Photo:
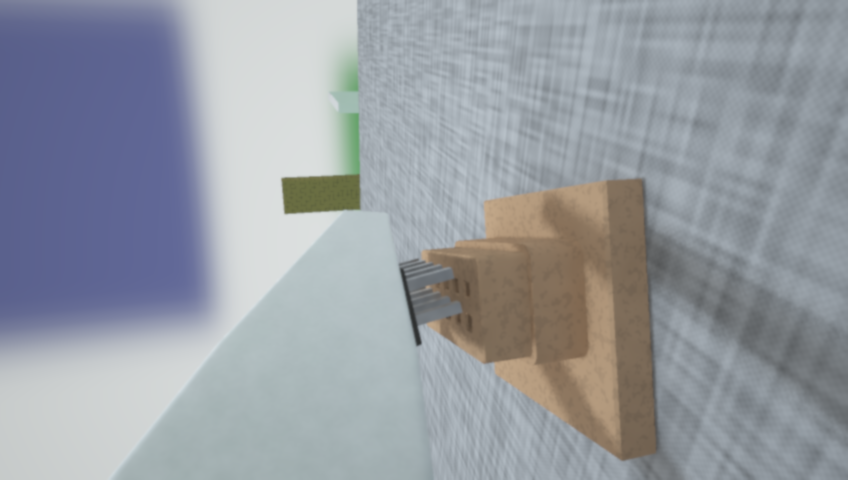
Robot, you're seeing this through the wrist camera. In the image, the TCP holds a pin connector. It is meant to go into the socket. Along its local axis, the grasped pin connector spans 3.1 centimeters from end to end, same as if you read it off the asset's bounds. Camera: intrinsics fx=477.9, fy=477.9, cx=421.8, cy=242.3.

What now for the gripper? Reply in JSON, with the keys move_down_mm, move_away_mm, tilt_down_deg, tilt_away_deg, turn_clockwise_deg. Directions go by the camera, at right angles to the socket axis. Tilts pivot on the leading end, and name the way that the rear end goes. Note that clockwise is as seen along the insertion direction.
{"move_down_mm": 4.6, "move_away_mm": 7.2, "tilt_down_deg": -10, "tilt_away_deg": -3, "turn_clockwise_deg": -1}
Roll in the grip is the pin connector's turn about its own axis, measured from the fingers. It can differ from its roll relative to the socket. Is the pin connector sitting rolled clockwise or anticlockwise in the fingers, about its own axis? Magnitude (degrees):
29 degrees anticlockwise
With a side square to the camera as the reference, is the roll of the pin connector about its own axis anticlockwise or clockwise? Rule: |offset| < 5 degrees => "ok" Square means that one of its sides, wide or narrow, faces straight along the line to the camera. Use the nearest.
clockwise
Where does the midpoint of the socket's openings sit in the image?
(446, 297)
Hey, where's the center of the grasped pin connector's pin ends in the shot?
(436, 281)
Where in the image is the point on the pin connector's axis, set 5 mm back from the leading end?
(418, 286)
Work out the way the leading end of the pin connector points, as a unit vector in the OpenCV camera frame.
[0.94, -0.25, 0.22]
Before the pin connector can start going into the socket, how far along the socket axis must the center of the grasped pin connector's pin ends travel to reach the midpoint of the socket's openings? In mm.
4.6 mm
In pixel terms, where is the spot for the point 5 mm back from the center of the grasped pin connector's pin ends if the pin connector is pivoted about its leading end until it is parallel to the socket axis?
(418, 283)
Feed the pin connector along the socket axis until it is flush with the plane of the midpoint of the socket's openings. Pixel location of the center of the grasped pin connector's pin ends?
(453, 279)
